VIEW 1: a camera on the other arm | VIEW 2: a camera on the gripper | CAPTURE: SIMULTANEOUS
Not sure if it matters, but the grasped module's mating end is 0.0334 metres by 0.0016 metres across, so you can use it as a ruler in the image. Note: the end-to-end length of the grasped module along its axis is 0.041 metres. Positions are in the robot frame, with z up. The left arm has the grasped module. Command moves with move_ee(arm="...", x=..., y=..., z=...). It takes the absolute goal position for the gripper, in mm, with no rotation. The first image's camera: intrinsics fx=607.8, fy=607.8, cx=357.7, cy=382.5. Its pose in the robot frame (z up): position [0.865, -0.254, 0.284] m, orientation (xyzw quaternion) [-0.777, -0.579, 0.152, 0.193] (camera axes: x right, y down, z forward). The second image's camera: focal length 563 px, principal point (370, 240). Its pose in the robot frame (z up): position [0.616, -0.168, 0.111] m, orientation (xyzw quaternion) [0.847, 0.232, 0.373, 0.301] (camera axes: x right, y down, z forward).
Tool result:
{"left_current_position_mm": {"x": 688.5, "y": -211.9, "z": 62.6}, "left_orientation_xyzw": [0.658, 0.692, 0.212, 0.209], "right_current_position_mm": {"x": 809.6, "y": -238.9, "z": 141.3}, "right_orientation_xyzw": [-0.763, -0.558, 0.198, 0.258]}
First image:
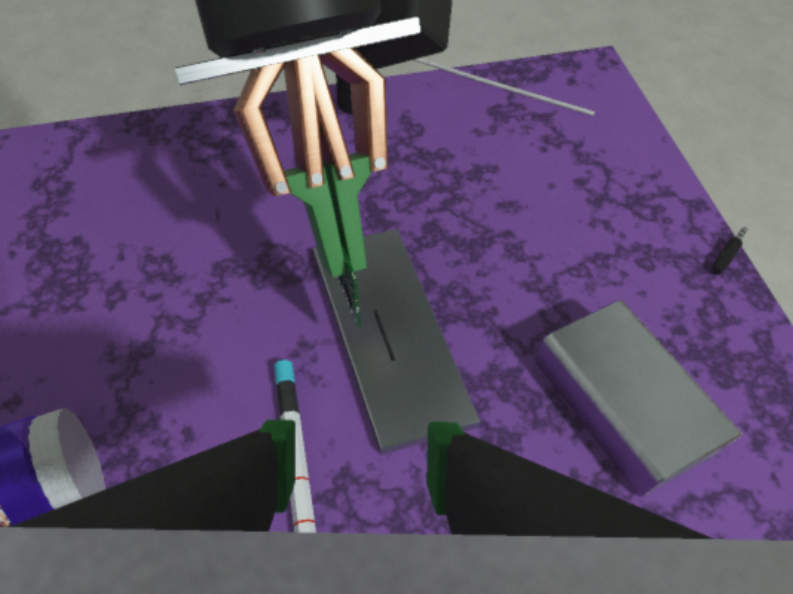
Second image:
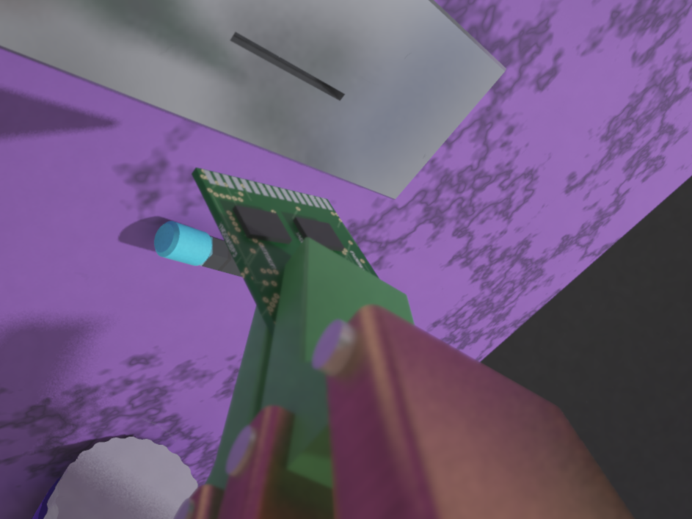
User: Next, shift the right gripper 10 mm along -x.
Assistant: move_ee(arm="right", x=799.6, y=-238.9, z=141.3)

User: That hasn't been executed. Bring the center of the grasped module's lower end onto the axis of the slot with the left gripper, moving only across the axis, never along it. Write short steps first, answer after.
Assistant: Now at {"x": 688.5, "y": -211.9, "z": 62.6}
Move by {"x": 9.0, "y": 16.6, "z": 0.0}
x: 688.5 + 9.0 = 697.5
y: -211.9 + 16.6 = -195.3
z: 62.6 + 0.0 = 62.6
=> move_ee(arm="left", x=697.5, y=-195.3, z=62.6)
